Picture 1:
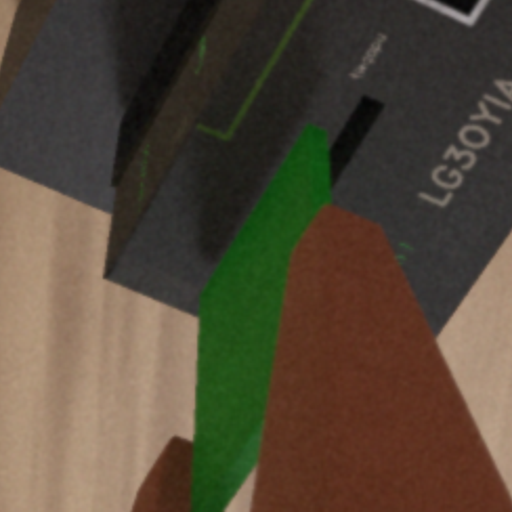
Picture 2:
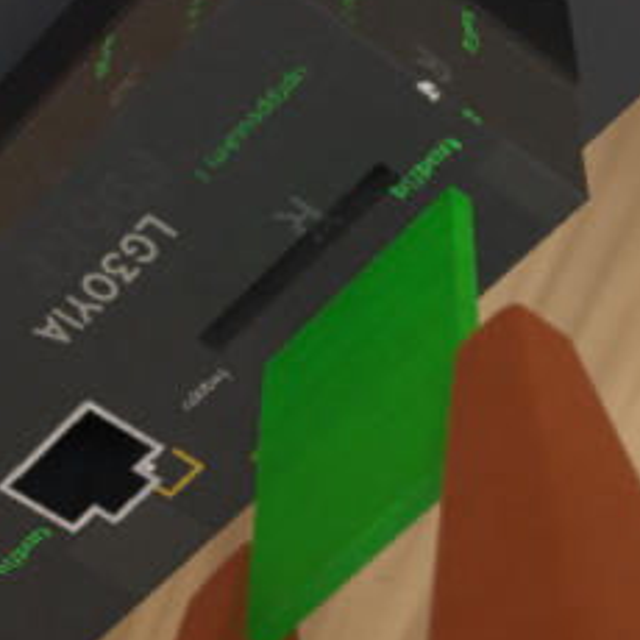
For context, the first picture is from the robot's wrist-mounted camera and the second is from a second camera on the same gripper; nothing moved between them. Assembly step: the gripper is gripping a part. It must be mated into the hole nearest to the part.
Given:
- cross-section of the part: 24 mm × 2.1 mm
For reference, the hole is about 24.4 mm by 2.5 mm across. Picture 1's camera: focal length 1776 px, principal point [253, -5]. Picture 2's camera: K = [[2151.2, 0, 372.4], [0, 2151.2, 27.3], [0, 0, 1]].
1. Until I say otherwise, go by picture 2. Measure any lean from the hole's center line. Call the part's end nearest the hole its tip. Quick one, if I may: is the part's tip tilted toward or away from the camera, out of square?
Away
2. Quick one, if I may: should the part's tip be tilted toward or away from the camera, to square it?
Toward
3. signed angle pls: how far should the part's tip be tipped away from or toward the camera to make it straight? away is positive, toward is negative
-2°
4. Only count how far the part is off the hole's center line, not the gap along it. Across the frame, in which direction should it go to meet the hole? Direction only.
left
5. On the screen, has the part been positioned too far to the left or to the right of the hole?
It has been positioned too far to the right.
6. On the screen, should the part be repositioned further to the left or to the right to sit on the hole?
It should be repositioned further to the left.
